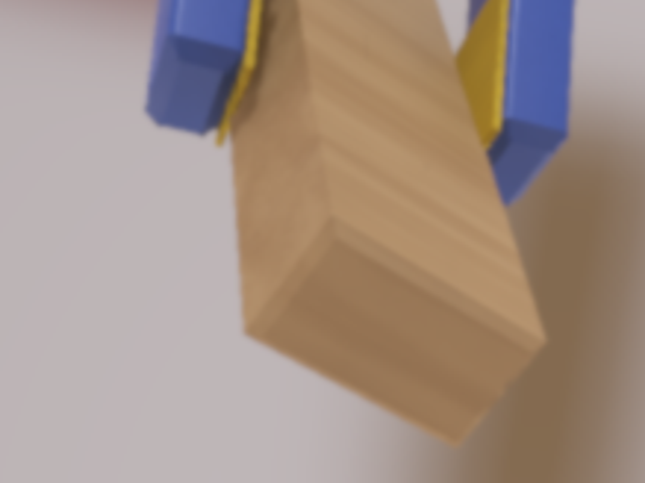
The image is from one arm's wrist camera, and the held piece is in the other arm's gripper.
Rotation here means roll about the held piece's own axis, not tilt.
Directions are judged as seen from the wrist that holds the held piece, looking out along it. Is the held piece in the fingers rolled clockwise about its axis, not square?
no
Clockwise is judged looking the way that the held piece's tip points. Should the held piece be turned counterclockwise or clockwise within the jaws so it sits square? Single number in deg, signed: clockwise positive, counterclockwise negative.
20
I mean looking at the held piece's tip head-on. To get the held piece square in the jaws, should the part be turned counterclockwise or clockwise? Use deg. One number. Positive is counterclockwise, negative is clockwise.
20
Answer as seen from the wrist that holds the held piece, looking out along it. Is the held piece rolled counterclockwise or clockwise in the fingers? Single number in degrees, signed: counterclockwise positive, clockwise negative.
20
